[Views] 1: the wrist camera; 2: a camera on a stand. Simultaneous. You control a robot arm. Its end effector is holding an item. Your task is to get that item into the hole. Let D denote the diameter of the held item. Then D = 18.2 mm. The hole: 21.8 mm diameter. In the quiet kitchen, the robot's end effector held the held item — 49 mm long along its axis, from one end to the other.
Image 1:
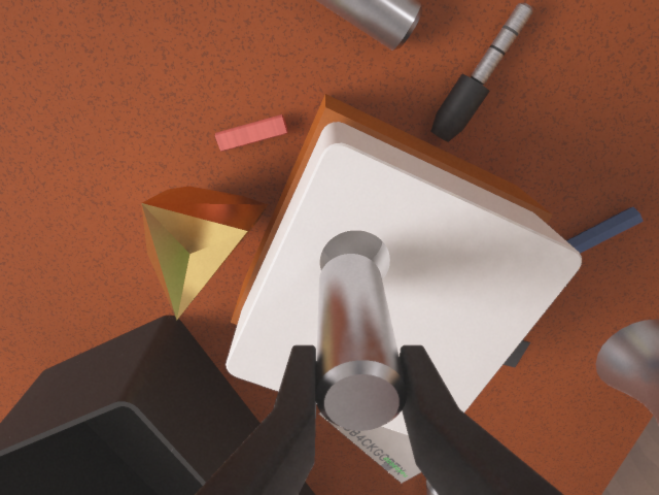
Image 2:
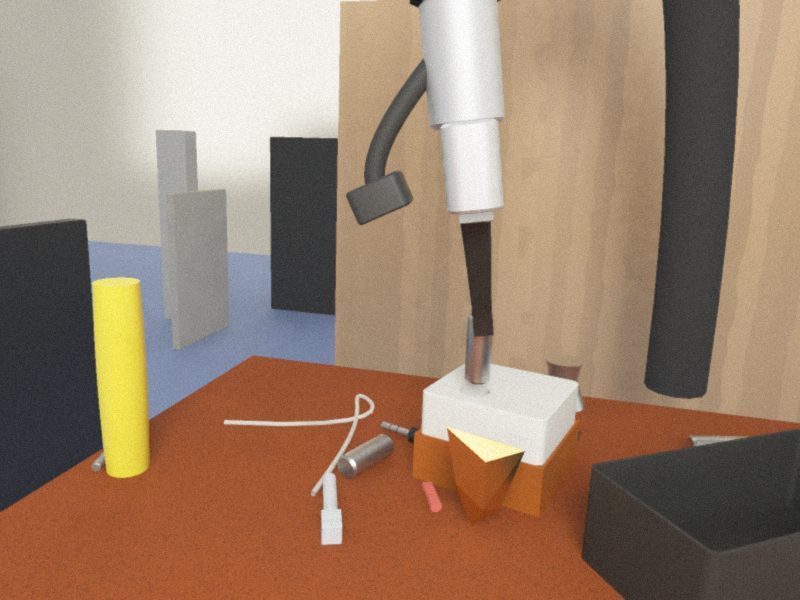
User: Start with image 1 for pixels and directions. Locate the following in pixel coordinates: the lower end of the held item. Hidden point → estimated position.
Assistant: (350, 278)
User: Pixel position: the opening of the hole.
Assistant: (354, 262)
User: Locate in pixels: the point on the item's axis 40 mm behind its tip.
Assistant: (358, 371)
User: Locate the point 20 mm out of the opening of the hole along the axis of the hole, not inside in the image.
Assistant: (359, 297)
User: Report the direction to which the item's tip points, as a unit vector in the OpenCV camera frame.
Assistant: [0.01, -0.43, 0.90]
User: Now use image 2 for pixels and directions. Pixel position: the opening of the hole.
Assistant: (474, 390)
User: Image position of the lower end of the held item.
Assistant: (476, 380)
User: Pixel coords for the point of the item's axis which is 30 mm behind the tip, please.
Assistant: (479, 340)
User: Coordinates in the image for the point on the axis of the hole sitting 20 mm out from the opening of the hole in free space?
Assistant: (476, 364)
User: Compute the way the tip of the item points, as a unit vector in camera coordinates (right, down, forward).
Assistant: [-0.02, 0.97, 0.23]
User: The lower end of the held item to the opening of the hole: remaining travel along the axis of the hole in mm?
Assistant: 8.5 mm
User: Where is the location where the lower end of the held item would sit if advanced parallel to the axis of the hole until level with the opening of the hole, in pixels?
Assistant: (476, 392)
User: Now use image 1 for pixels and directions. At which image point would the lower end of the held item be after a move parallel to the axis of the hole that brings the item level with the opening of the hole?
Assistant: (348, 265)
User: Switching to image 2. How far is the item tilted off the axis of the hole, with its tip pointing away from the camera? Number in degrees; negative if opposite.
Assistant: 0
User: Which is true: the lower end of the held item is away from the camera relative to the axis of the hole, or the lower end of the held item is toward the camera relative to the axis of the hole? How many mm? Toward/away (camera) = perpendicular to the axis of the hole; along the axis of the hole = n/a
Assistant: Toward, 1.9 mm
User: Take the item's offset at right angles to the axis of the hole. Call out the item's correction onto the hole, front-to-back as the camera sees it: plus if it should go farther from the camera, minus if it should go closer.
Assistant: +1.9 mm
